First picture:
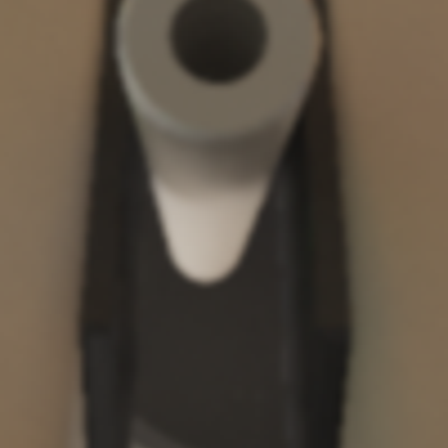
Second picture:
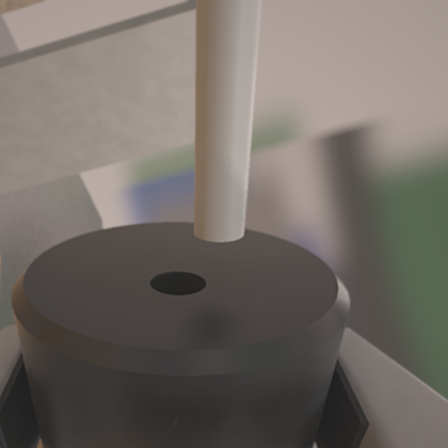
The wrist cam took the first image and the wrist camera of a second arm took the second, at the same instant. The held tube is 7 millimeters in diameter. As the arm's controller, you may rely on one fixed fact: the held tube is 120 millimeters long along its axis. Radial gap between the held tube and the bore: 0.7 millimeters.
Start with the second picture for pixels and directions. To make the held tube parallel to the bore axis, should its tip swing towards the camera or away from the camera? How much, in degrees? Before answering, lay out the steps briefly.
Tip at (218, 233)
20 mm back along its center line: (225, 65)
If it were straight, that would be at (230, 65)
The difference has a component of 0.2 px towards the camera
At about 0.59 px/mm, that's 0.2 / 0.59 = 0.3 mm
Its tail end leans asin(0.3 / 20) = 1° that way, so its tip points away from the camera
Answer: 1 degree towards

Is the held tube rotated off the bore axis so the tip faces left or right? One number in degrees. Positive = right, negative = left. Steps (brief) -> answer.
Tip at (218, 233)
20 mm back along its center line: (225, 65)
If it were straight, that would be at (230, 65)
The difference has a component of 5.0 px left
At about 8.67 px/mm, that's 5.0 / 8.67 = 0.6 mm
Its tail end leans asin(0.6 / 20) = 2° that way, so its tip points right
Answer: 2

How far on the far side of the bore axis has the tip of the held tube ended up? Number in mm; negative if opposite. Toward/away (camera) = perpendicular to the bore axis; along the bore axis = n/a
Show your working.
Tip at (218, 233), bore at (178, 282)
Gap along the axis ≈ 7.3 mm
Pushed straight in, it lands at (215, 280)
Its miss has a component of 3.7 px away from the camera
Scale that way ≈ 2.8 px/mm
Offset = 3.7 / 2.8 = 1.3 mm
Answer: 1.3
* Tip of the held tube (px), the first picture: (206, 245)
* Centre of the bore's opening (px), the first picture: (225, 196)
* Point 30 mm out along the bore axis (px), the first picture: (230, 179)
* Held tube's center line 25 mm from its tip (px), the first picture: (207, 228)
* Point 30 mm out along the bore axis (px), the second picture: (182, 36)
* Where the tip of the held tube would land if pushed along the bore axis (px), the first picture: (205, 246)
